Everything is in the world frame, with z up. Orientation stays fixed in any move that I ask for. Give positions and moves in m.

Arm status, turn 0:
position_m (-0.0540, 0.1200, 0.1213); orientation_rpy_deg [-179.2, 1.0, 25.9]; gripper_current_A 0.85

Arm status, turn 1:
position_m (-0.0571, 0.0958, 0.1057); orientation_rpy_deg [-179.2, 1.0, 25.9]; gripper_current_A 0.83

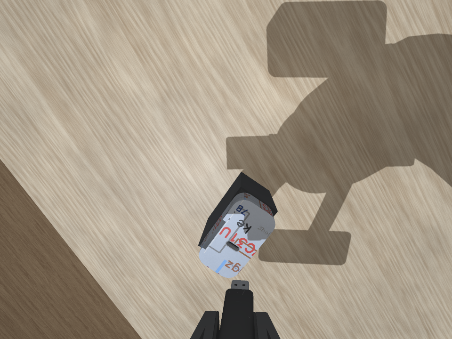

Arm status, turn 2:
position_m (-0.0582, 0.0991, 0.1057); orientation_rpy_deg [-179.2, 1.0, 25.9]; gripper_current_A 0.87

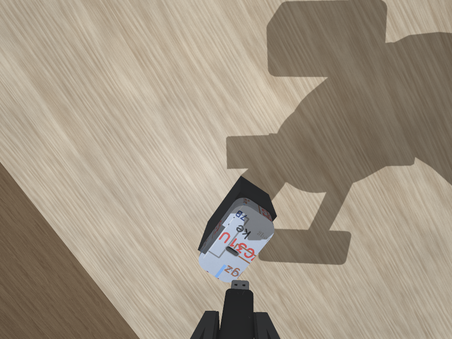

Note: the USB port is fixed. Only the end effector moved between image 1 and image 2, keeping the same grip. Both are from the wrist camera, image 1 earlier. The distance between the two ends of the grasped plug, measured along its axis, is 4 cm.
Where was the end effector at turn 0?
(-0.0540, 0.1200, 0.1213)
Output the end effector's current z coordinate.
0.1057 m
